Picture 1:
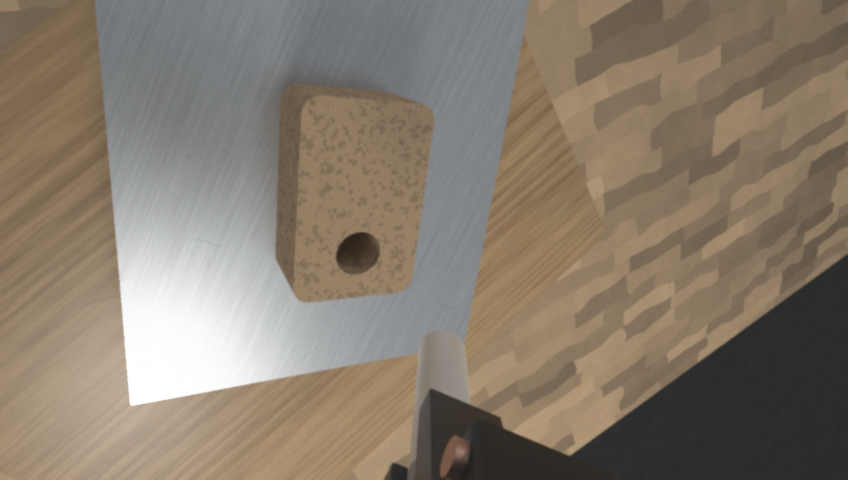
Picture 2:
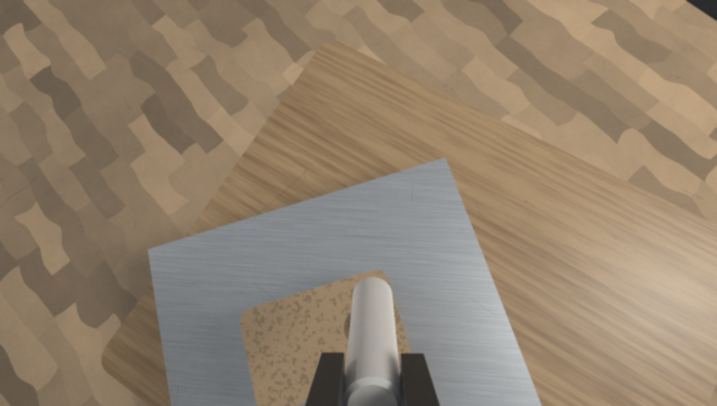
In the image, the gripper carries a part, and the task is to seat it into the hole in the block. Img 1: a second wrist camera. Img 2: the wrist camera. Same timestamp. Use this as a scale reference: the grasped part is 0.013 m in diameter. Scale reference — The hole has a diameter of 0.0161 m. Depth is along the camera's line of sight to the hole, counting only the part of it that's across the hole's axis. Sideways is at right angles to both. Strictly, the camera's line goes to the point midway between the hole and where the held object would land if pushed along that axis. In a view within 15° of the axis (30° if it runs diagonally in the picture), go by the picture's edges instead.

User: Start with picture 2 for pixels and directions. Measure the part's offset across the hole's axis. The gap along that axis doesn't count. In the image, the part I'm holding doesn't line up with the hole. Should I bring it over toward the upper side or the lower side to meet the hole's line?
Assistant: lower
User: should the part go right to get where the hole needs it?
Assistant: no
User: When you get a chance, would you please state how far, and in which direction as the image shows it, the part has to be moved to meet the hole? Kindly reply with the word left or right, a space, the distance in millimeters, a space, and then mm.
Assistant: left 6.9 mm
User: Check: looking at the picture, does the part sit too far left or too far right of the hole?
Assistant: Too far right
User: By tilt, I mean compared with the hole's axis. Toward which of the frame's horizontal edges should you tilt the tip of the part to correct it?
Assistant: Toward the bottom edge
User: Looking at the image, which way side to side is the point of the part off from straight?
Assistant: Left
